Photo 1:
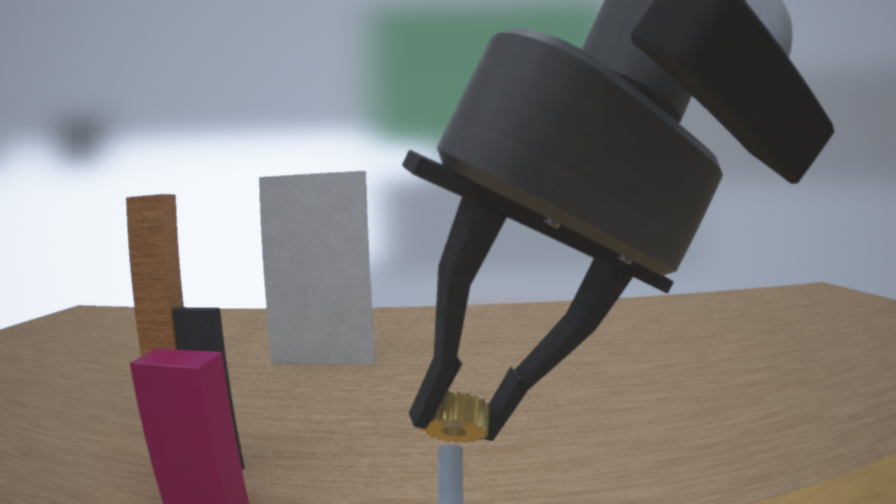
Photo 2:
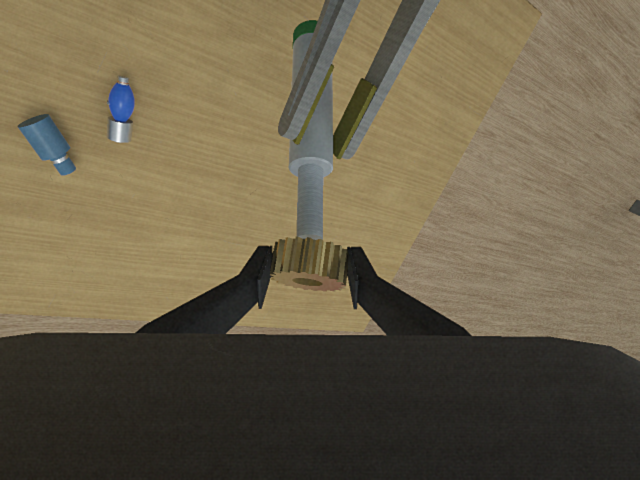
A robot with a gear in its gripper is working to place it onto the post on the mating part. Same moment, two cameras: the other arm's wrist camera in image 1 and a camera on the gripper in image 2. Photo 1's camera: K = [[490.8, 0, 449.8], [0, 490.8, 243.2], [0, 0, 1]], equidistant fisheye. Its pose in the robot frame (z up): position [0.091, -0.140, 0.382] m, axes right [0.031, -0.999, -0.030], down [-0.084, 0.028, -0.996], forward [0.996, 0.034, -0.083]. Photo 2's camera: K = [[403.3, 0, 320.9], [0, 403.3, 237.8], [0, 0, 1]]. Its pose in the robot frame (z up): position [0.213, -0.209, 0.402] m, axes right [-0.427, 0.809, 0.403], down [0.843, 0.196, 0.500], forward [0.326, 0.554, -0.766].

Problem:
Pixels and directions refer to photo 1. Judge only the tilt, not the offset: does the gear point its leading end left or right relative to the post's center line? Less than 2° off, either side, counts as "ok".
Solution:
left
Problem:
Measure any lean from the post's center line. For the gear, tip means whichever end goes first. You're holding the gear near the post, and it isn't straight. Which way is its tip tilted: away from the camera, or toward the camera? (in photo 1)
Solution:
toward
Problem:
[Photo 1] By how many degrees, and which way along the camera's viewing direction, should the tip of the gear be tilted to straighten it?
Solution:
3.5° away from the camera
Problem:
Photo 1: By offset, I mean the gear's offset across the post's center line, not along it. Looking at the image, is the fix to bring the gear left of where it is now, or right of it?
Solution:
The fix is to bring it left.
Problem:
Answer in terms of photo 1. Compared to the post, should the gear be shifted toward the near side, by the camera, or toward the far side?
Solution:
Toward the far side, 3.7 mm.
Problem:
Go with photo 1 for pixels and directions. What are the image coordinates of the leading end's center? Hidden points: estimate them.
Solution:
(453, 431)
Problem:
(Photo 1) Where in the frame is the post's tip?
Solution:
(450, 447)
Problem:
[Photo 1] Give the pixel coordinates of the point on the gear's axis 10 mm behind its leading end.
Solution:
(456, 408)
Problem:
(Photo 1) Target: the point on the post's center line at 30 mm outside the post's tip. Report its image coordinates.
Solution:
(450, 378)
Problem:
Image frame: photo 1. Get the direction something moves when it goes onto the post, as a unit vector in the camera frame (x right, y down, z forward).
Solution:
[0.00, 0.78, -0.63]
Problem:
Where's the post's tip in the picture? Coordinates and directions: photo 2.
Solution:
(309, 238)
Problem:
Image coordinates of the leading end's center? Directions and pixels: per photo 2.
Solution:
(311, 250)
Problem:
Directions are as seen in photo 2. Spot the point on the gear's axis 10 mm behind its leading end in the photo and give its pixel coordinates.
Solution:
(307, 277)
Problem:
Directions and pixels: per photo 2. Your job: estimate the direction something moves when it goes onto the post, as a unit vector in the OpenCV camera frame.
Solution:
[0.01, -0.95, 0.33]
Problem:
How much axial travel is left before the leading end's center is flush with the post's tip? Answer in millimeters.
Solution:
5.4 mm
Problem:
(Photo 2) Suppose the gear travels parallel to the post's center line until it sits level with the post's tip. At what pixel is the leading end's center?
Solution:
(312, 235)
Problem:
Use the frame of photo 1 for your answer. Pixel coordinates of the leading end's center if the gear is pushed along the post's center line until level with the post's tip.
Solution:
(453, 445)
